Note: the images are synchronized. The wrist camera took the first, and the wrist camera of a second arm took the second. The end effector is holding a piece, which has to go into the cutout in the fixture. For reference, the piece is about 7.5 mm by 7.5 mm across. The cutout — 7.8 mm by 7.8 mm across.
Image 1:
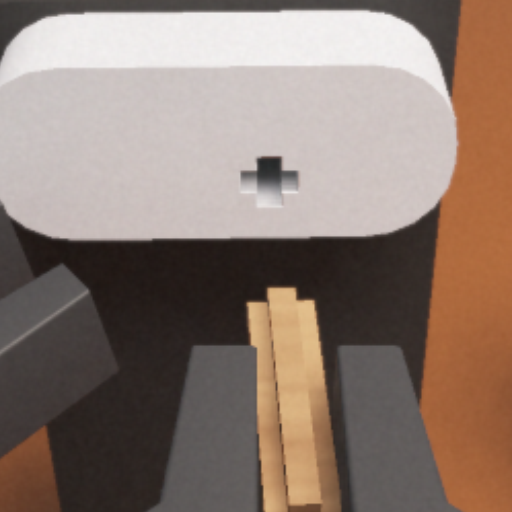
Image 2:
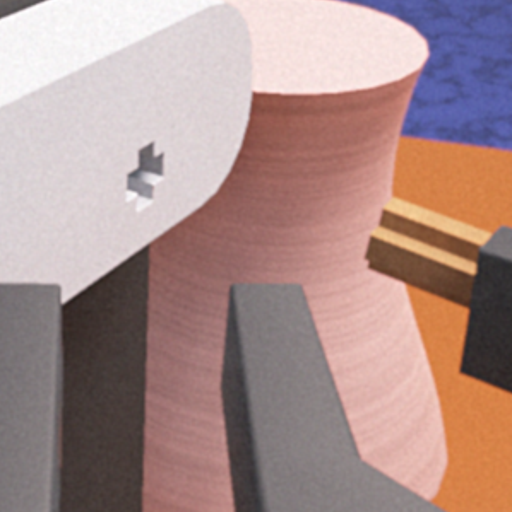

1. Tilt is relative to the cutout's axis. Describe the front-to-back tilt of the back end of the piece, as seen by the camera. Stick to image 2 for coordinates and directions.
Leaning away from the camera

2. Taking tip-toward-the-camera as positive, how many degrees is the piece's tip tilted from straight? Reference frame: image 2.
6 degrees

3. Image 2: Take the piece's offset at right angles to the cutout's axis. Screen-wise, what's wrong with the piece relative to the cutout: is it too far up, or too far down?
It's too far up on the screen.

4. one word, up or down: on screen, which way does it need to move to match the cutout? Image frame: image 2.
down

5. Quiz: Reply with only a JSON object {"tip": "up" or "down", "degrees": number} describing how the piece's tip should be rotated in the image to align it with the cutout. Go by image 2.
{"tip": "down", "degrees": 5}

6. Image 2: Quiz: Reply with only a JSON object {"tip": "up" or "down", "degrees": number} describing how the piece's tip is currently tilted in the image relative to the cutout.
{"tip": "up", "degrees": 5}

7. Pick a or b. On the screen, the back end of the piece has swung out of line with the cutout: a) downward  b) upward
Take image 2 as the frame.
a
